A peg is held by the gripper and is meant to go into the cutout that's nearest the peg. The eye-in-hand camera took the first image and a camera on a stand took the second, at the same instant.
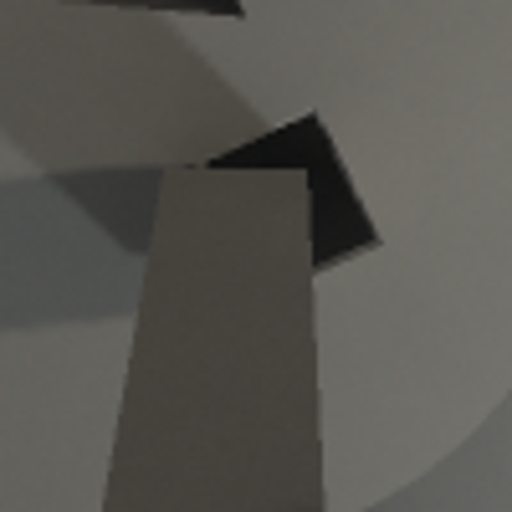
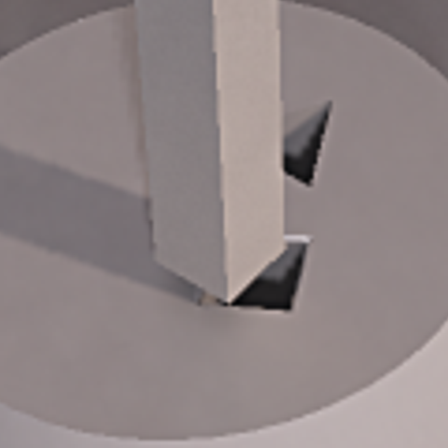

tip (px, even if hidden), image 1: [236, 235]
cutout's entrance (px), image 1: [279, 208]
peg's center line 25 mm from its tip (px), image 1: [231, 328]
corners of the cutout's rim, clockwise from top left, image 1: [183, 174], [312, 114], [375, 242], [248, 297]
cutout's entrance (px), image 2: [252, 269]
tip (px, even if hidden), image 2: [220, 259]
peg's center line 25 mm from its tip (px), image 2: [214, 144]
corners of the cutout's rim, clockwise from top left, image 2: [216, 231], [307, 239], [289, 308], [197, 300]
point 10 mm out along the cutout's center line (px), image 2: [245, 224]
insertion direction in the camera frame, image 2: [0.02, 0.54, 0.84]
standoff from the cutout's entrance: 1.8 mm
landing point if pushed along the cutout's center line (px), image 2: [222, 267]
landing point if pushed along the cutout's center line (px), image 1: [238, 229]
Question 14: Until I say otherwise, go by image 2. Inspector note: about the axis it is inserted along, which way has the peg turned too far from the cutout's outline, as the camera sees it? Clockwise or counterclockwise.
clockwise
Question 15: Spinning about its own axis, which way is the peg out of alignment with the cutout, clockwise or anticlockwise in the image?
It's out clockwise.
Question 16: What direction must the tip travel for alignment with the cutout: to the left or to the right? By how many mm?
right, 4.7 mm
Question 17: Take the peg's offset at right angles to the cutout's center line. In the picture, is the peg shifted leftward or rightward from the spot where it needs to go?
It's shifted leftward.
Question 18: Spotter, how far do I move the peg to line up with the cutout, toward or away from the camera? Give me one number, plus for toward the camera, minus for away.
+1.4 mm
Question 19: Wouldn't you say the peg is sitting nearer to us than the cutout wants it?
No
